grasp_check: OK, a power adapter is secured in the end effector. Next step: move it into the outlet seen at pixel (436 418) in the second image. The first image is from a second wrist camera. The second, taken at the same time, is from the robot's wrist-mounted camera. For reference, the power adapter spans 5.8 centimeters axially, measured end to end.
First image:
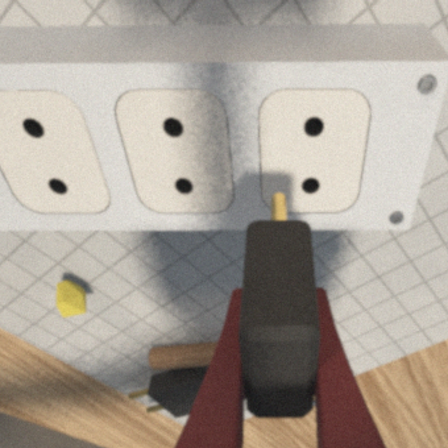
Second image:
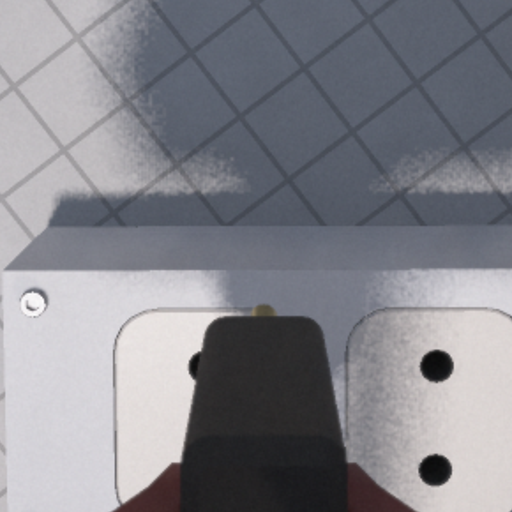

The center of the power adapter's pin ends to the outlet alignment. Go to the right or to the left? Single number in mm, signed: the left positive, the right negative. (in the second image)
-26.0
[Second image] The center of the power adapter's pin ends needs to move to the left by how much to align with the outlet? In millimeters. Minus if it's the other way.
-26.0
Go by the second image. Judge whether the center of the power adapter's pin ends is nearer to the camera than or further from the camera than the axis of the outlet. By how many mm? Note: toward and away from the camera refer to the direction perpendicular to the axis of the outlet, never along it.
Nearer, 21.4 mm
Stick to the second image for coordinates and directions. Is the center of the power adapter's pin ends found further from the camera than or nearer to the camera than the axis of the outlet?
Nearer
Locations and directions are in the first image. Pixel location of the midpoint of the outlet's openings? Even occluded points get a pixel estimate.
[178, 158]
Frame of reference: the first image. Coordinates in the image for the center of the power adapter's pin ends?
[278, 225]
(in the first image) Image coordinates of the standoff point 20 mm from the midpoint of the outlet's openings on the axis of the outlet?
[167, 194]
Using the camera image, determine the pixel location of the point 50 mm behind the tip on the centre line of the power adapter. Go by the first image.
[279, 356]
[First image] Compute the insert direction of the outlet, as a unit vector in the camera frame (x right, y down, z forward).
[0.01, -0.74, 0.67]
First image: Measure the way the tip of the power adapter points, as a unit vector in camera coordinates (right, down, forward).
[0.00, -0.73, 0.68]
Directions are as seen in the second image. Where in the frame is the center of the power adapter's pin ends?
[263, 375]
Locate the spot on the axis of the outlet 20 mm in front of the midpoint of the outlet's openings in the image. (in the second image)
[461, 475]
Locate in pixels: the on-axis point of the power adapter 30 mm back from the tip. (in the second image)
[263, 469]
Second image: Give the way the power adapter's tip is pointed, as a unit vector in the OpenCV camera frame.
[0.00, -0.08, 1.00]
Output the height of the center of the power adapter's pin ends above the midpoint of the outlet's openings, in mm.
15.1 mm
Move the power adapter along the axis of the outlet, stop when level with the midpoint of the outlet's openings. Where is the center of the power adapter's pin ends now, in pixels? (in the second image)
[263, 341]
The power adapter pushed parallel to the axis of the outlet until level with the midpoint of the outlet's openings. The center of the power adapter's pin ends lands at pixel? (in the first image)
[279, 198]
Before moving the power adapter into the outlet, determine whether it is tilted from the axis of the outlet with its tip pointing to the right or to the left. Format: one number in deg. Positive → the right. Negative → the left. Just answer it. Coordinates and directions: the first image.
-0.5
